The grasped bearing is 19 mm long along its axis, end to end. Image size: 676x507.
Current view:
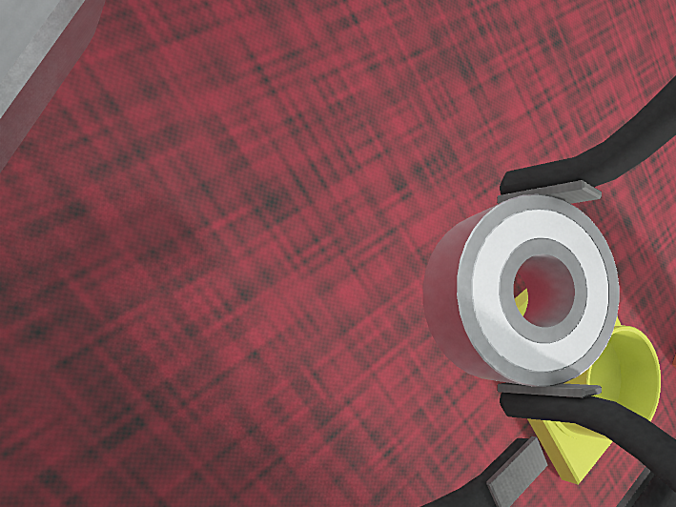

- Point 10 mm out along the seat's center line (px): [648, 385]
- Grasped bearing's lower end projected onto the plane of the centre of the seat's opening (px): [427, 304]

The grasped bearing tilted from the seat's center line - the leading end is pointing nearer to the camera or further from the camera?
Further

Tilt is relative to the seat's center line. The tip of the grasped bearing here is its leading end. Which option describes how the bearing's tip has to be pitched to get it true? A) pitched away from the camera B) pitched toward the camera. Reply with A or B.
B
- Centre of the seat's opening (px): [626, 383]
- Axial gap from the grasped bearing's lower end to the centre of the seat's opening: 33.4 mm

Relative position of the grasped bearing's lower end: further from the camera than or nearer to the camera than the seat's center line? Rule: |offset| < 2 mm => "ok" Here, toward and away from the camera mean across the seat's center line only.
Nearer

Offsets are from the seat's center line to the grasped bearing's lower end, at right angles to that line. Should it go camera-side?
No.
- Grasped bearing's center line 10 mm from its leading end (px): [522, 293]
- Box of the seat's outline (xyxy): [590, 330, 658, 436]
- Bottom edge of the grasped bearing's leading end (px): [498, 380]
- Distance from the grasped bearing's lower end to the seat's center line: 95.0 mm
